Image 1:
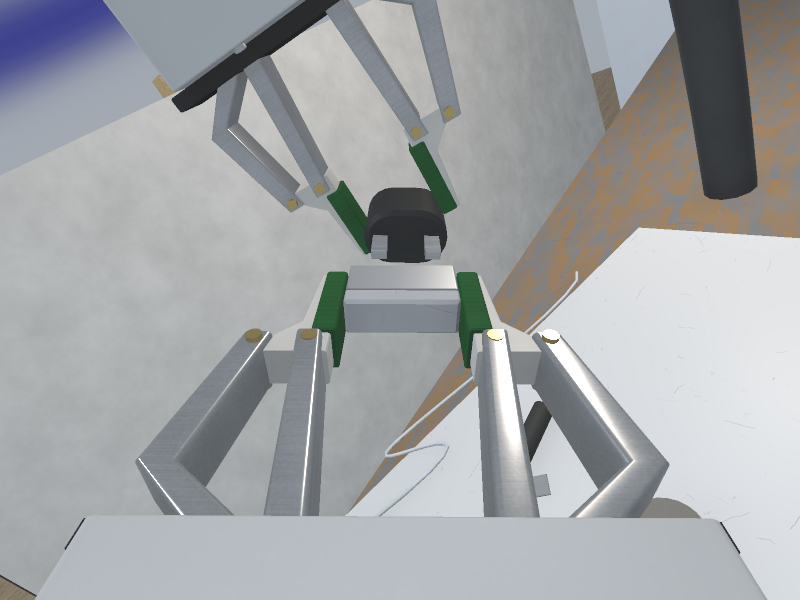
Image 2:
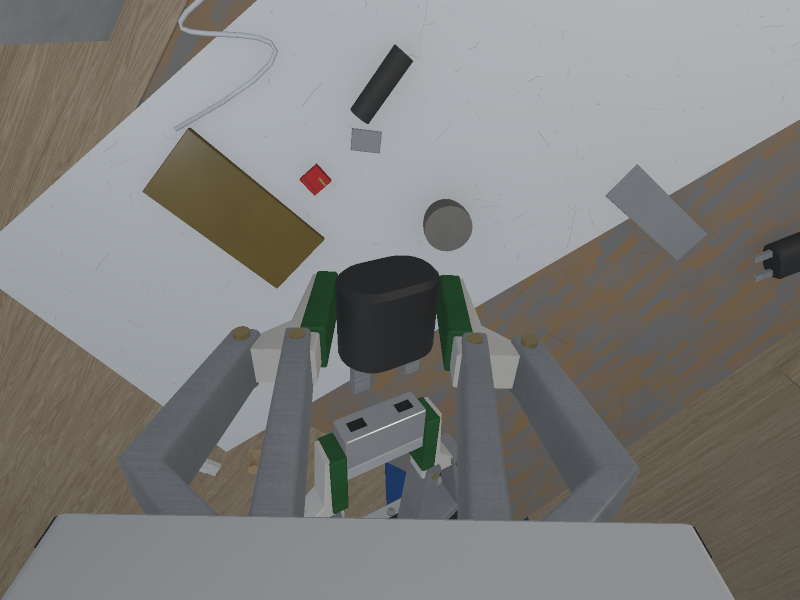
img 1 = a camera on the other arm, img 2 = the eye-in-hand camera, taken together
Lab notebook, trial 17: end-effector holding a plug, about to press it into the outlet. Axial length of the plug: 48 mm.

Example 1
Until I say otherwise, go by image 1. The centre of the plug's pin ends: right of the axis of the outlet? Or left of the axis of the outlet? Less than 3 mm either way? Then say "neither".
neither
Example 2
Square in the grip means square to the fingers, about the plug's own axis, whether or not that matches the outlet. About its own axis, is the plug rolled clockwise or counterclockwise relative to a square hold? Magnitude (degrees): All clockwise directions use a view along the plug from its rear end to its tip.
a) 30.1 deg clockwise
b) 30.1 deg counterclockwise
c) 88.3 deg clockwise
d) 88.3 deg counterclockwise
b
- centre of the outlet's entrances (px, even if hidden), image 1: (402, 280)
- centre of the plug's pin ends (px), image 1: (405, 255)
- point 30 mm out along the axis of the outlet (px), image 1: (402, 245)
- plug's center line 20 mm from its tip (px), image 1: (405, 234)
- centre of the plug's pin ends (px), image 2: (385, 379)
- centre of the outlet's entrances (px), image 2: (380, 415)
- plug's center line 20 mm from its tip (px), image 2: (386, 339)
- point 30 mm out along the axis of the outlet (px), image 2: (381, 359)
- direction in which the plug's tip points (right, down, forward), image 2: [-0.04, 0.84, 0.54]
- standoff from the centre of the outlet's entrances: 19.6 mm
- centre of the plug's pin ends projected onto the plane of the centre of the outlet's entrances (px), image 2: (384, 414)
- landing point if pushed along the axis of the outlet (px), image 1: (406, 279)
